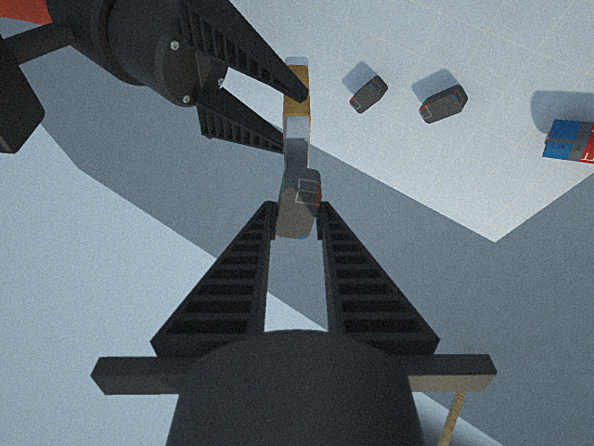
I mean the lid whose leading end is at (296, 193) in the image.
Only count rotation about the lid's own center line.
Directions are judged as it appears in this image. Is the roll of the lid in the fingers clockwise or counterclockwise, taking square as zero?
Clockwise
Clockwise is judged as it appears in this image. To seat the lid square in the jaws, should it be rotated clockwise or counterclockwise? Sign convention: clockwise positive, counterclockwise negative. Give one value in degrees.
-11
